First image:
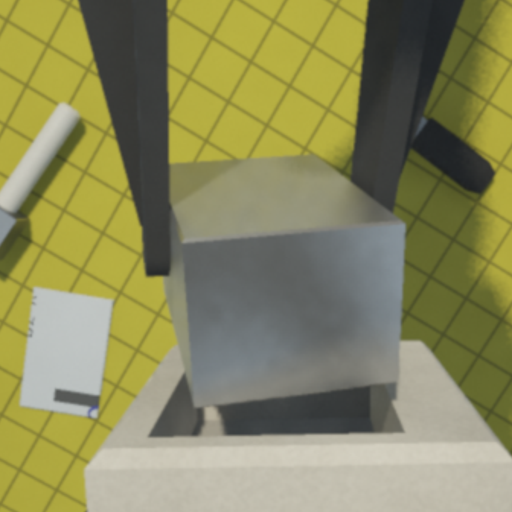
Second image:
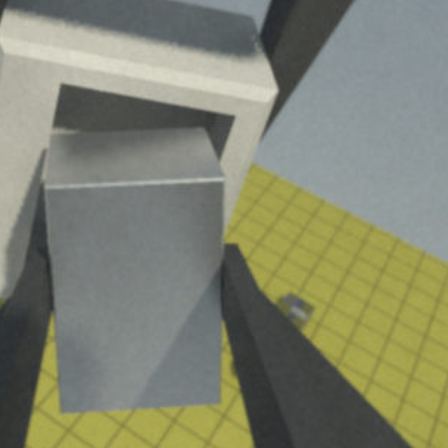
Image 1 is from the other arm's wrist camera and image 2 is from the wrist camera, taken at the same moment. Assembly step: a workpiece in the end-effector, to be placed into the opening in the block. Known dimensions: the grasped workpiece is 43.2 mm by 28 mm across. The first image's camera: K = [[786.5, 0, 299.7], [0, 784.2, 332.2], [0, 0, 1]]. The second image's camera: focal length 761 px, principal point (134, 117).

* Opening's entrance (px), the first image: (279, 385)
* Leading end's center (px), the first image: (266, 332)
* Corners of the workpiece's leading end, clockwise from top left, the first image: (164, 292), (315, 277), (398, 383), (194, 410)
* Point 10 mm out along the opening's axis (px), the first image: (278, 323)
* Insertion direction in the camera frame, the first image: [0.02, 0.98, 0.20]
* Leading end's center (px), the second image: (130, 235)
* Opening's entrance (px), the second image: (121, 200)
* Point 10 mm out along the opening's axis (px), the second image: (121, 234)
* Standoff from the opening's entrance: 0.0084 m
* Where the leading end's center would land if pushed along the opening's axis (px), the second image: (130, 207)
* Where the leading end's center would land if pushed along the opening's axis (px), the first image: (267, 383)

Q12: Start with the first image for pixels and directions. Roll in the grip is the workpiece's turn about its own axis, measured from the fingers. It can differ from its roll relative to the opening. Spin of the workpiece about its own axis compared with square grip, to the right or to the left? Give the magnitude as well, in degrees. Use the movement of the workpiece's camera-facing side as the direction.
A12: 0 deg

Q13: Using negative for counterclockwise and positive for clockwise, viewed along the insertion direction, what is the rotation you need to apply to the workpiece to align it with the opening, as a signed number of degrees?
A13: +14°

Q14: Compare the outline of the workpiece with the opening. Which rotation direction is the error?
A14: Counterclockwise

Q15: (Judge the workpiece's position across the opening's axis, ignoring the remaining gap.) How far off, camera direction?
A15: 1.4 mm too far from the camera.

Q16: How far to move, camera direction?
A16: 1.4 mm toward the camera.

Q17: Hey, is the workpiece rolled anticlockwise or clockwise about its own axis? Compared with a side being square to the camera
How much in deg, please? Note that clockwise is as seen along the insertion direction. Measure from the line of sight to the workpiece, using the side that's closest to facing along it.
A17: 11 deg anticlockwise

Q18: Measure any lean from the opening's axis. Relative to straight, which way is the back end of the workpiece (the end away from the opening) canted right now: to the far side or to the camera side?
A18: Camera side

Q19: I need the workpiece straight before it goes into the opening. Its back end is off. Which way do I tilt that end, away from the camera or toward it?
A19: Away from the camera.

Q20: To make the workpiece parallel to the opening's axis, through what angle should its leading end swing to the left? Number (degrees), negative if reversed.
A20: 0
